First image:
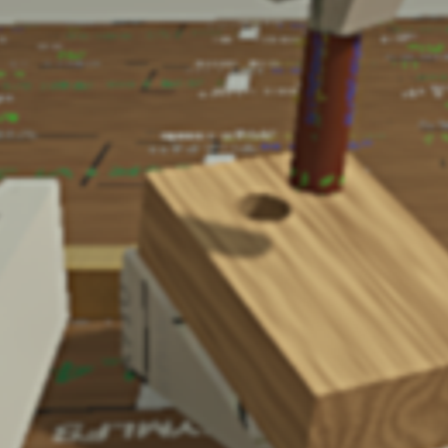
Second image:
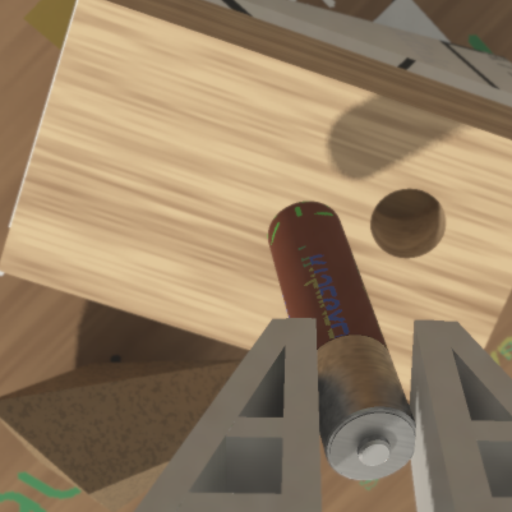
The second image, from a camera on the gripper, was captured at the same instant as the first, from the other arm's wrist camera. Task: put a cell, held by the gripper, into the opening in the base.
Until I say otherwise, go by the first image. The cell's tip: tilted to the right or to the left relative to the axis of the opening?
Right
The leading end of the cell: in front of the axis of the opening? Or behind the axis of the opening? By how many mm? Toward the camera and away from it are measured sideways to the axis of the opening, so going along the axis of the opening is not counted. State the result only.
13.6 mm in front
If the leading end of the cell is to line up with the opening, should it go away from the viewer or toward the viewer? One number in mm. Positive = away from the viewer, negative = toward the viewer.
+13.6
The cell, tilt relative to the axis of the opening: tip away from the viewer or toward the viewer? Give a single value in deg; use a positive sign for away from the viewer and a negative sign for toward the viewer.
-13
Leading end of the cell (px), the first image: [314, 188]
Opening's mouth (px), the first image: [263, 207]
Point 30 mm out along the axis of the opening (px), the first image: [283, 73]
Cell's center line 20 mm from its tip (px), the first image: [327, 85]
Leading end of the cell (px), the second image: [304, 231]
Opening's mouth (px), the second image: [408, 223]
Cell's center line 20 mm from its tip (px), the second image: [331, 316]
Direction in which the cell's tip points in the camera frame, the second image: [-0.16, -0.49, 0.86]
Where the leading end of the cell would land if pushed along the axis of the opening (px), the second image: [304, 194]
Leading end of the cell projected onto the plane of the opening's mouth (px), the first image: [304, 250]
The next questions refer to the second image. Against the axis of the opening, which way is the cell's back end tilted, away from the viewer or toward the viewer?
Away
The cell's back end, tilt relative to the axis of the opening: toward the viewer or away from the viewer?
Away
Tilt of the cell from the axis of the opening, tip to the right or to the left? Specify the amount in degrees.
9° left
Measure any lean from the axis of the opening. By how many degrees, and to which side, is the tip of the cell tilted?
9° to the left
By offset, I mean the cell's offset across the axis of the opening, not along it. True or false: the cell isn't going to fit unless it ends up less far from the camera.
False
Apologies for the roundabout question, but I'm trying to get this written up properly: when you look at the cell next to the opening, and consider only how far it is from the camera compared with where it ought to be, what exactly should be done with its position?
Move it farther from the camera
